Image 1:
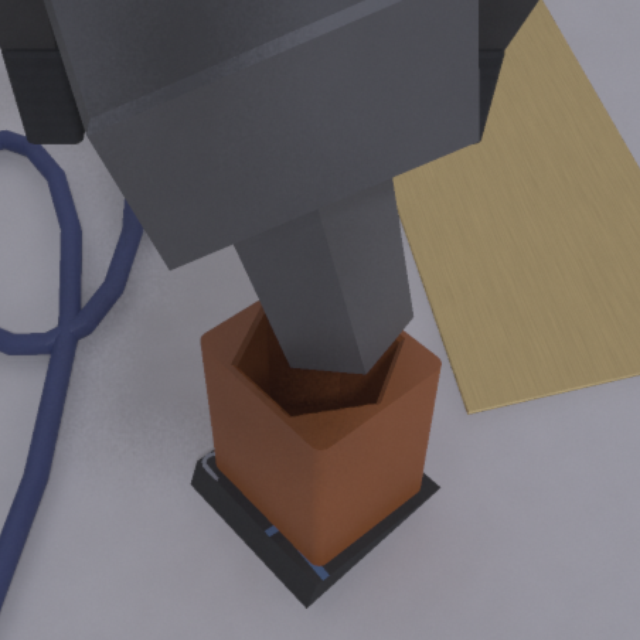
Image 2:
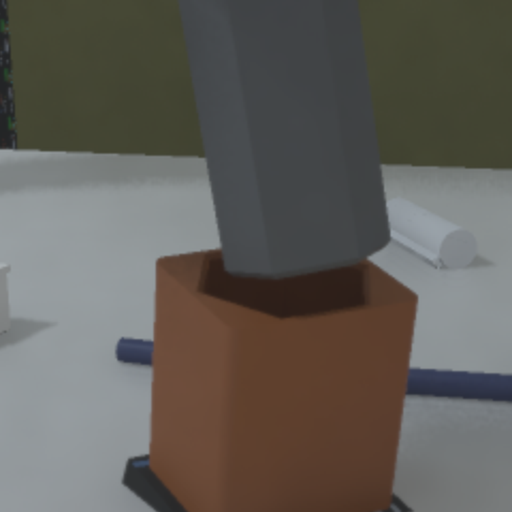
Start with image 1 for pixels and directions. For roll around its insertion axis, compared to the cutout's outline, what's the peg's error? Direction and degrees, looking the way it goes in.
Clockwise 23°
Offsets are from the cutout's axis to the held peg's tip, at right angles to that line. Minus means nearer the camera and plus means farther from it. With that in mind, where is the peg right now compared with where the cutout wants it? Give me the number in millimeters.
+5.2 mm
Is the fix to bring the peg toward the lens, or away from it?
Toward the lens, 5.2 mm.
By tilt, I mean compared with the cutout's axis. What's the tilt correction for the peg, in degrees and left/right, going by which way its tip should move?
9° left
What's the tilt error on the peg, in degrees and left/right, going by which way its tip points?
9° right
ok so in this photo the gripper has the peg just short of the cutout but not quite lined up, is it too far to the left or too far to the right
too far to the right
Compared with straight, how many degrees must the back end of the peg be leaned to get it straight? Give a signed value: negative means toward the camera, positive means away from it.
+17°
